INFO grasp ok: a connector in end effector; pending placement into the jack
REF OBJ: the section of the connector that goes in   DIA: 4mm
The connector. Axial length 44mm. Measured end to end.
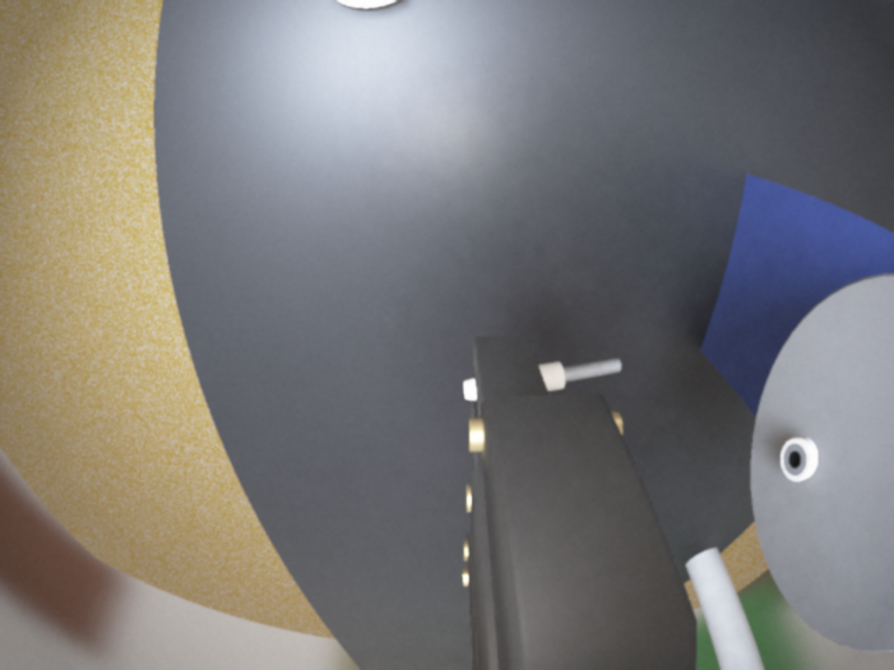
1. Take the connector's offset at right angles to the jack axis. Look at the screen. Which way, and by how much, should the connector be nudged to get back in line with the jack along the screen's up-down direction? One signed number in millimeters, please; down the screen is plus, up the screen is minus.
+31 mm
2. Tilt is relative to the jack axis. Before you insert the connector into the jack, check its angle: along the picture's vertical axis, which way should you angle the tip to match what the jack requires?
Down
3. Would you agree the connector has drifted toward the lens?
No
